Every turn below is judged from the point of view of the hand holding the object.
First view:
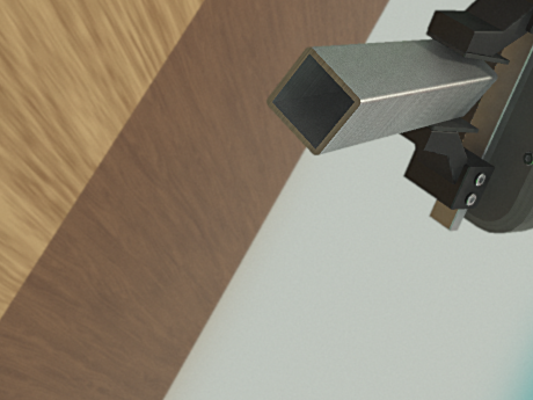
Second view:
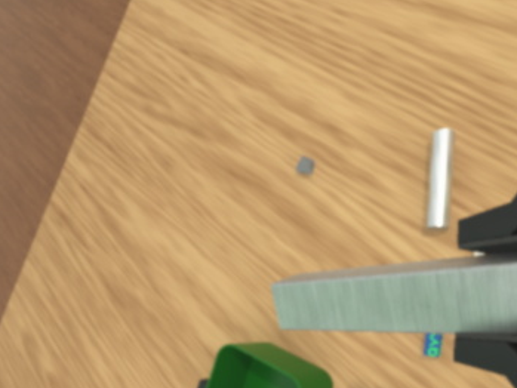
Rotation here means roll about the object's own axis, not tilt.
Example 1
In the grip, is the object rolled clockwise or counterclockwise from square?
counterclockwise

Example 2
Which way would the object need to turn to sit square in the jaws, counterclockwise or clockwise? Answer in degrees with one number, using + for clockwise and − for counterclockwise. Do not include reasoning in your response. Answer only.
+19
